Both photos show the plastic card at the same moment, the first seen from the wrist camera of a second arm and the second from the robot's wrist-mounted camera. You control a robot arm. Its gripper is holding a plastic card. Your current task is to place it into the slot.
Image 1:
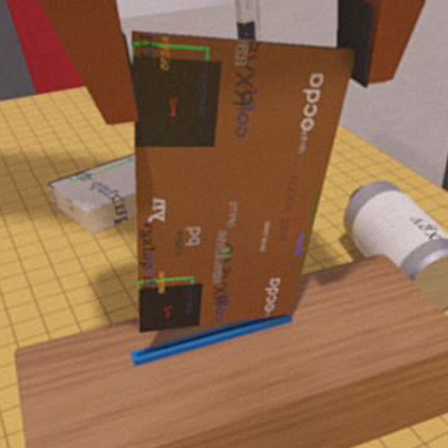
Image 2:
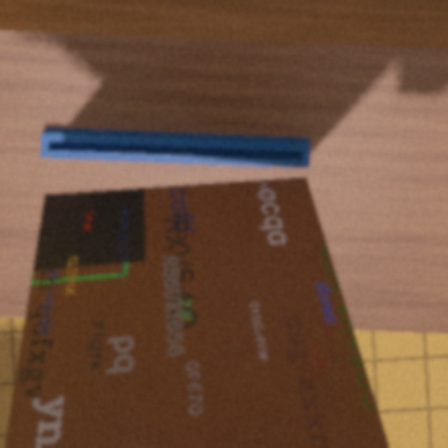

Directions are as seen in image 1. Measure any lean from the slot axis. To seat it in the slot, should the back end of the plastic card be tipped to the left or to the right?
left

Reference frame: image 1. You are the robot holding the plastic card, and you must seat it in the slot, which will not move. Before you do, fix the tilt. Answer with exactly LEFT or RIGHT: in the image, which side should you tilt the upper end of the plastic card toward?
LEFT

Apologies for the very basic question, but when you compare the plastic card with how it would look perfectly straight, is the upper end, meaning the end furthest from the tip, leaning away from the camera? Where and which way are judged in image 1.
No

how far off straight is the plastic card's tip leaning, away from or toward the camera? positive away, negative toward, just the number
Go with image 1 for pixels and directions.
+4°

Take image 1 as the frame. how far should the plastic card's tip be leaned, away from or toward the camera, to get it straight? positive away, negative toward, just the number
-4°

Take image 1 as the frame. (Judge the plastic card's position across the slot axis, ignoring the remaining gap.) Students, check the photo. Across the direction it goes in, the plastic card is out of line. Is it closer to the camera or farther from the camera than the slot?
Closer

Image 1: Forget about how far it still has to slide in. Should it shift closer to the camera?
No

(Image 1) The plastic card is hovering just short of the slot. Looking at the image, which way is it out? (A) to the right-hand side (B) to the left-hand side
A

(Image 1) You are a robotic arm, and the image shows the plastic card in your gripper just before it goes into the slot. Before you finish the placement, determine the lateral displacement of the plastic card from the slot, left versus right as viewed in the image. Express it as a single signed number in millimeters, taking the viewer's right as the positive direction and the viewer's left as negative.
+2 mm

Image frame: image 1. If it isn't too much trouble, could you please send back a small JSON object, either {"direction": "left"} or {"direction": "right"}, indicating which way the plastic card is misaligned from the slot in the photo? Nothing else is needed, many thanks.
{"direction": "right"}
